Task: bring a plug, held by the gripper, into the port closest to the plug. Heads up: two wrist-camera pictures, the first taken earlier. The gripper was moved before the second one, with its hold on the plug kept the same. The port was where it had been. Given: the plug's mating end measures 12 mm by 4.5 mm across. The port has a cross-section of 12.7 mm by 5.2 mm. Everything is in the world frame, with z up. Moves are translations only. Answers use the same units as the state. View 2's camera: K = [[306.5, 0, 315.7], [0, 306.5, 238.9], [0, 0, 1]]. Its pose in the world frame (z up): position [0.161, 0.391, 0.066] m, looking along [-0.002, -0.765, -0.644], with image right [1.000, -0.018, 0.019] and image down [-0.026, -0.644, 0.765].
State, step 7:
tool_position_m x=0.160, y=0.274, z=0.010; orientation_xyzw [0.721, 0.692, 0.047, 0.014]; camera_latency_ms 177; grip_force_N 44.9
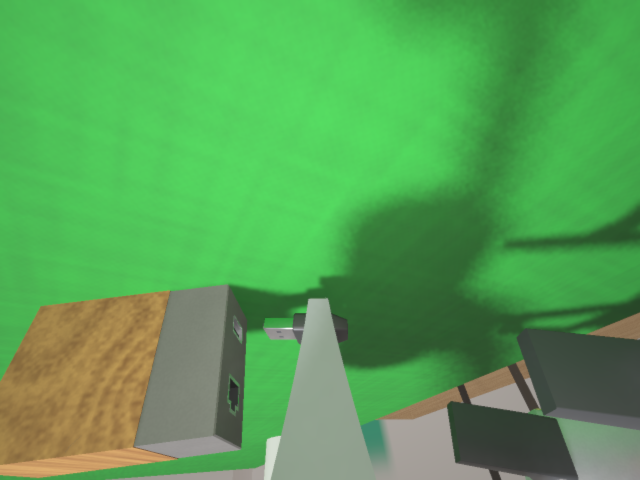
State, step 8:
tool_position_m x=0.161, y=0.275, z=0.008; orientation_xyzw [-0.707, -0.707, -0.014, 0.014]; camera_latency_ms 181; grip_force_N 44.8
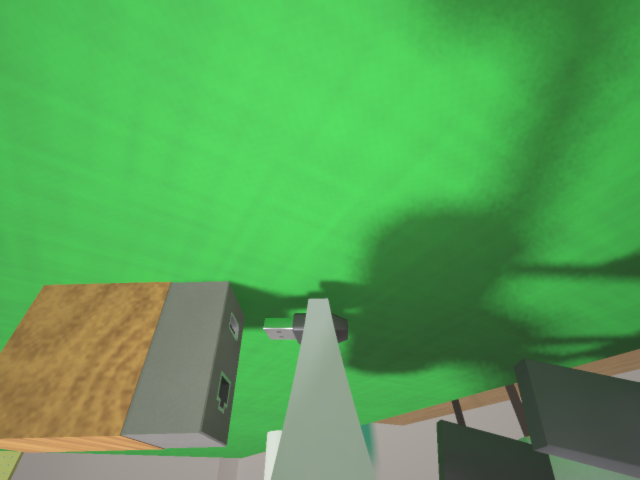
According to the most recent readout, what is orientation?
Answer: [-0.707, -0.707, -0.014, 0.014]
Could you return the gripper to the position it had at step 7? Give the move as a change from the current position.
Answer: x=-0.001, y=-0.001, z=0.002
